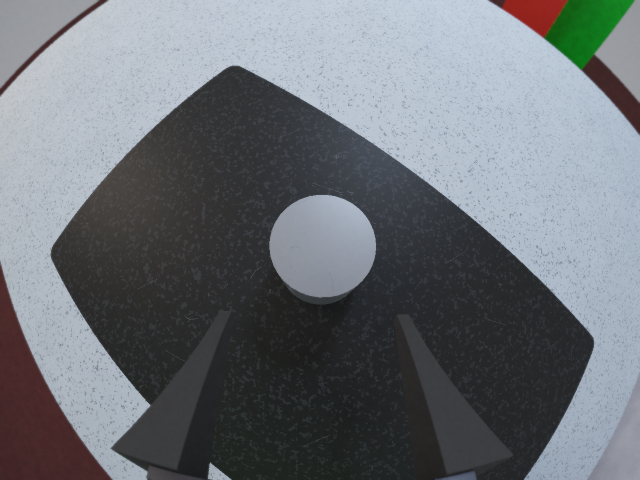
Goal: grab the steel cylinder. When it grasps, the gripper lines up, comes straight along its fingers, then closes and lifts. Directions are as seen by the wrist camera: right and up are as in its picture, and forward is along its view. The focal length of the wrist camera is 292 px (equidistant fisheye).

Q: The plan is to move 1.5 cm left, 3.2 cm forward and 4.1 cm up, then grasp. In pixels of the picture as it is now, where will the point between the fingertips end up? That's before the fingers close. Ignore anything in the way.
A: (289, 237)

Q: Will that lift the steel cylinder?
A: No
